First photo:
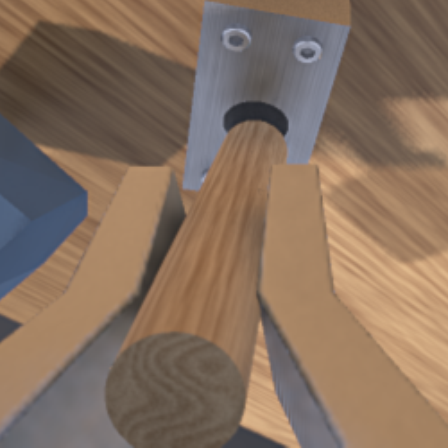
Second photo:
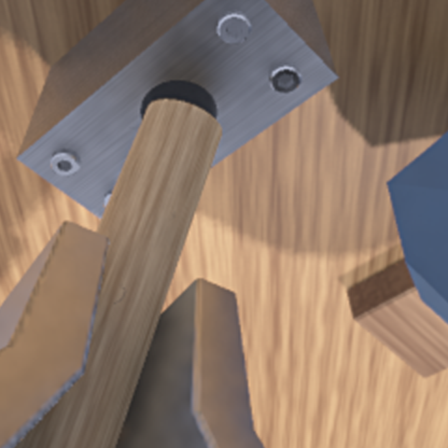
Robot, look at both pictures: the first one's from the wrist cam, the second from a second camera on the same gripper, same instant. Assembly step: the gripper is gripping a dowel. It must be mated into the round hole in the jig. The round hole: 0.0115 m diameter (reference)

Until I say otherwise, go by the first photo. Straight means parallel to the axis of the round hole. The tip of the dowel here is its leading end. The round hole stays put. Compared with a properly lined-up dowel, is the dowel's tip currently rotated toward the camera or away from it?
The tip is rotated 30° away from the camera.
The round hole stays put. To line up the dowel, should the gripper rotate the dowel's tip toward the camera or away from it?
Rotate the tip 30° toward the camera.
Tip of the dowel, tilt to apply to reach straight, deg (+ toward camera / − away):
30°
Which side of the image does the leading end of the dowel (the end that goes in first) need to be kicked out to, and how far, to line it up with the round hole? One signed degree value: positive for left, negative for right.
4°
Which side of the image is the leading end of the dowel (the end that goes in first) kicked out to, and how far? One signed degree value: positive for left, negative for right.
-4°
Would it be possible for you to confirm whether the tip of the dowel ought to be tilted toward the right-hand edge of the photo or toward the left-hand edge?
It ought to be tilted toward the left-hand edge.
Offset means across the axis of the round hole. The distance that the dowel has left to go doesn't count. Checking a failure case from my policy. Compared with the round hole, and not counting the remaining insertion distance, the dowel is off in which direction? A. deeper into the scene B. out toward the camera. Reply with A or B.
A
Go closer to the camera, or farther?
Closer.
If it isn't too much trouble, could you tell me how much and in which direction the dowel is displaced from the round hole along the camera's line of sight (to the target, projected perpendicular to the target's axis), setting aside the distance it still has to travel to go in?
1.8 mm away from the camera
